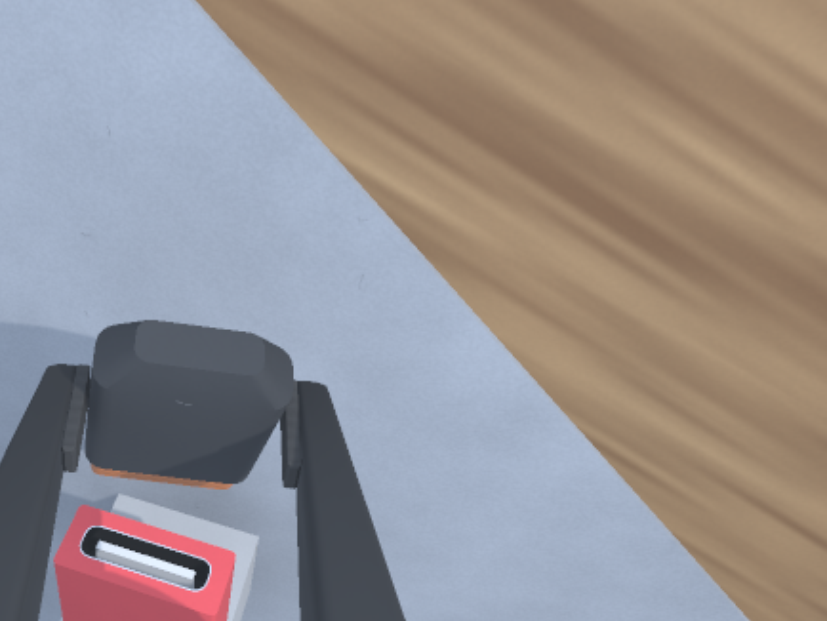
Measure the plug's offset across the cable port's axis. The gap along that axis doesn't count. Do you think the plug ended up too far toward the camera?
No
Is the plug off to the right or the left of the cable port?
It's off to the right.
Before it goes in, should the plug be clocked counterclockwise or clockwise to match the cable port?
clockwise
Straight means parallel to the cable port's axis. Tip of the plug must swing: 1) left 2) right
2
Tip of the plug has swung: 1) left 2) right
1
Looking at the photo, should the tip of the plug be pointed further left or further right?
It should be pointed further right.
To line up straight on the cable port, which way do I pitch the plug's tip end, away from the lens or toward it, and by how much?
Toward the lens, 15°
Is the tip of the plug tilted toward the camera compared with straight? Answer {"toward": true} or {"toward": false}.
{"toward": false}
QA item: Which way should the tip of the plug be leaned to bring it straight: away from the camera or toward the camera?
The tip should be leaned 15° toward the camera.
